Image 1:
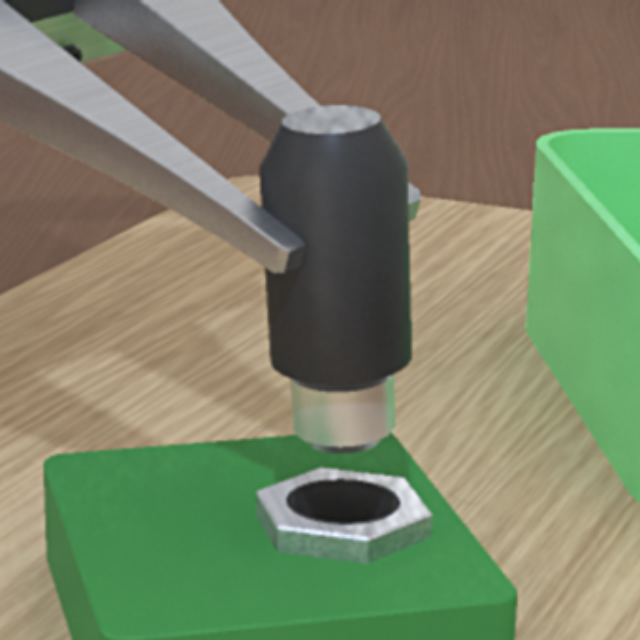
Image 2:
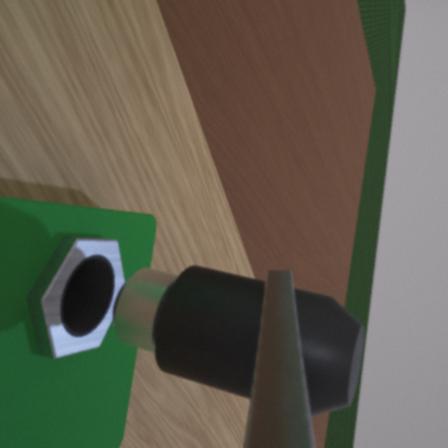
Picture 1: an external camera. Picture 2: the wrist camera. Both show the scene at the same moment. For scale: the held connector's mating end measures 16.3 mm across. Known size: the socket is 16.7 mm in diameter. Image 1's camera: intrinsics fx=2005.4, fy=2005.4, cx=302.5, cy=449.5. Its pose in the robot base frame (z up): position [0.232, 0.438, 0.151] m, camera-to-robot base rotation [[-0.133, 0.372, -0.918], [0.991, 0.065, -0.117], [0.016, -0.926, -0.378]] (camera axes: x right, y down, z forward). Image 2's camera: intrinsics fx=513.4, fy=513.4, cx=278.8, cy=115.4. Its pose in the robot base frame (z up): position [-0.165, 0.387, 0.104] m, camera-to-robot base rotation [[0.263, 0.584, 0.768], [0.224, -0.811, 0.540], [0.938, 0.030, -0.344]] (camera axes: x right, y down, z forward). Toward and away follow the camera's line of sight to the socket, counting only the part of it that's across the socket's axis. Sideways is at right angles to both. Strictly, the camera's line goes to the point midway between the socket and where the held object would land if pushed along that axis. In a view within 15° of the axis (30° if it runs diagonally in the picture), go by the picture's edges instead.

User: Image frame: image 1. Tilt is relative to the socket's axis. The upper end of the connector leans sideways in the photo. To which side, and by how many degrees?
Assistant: Left, 3°
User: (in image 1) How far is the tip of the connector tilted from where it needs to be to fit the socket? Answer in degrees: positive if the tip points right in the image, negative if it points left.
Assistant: +3°
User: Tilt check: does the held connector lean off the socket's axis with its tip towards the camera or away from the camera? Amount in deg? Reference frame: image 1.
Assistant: 3° away
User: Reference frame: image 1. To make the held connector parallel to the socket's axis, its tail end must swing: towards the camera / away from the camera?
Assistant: Away
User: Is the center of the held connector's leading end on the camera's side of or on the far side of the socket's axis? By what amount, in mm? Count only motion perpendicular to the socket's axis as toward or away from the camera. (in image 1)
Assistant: 0.1 mm to the far side
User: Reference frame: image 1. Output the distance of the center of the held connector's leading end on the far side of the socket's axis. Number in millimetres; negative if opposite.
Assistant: +0.1
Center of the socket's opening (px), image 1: [343, 501]
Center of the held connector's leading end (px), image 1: [344, 438]
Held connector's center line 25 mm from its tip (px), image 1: [338, 290]
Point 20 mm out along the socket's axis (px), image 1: [346, 384]
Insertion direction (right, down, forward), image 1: [-0.02, 0.93, 0.38]
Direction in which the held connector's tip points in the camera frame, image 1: [0.05, 0.90, 0.43]
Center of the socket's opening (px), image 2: [89, 294]
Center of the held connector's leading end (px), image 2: [128, 302]
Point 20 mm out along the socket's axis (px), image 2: [163, 308]
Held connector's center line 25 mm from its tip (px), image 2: [229, 329]
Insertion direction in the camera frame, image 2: [-0.94, -0.03, 0.34]
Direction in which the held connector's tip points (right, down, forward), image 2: [-0.94, -0.11, 0.32]
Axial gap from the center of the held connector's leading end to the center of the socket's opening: 10.8 mm
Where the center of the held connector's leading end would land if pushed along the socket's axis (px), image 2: [89, 295]
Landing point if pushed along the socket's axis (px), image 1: [342, 501]
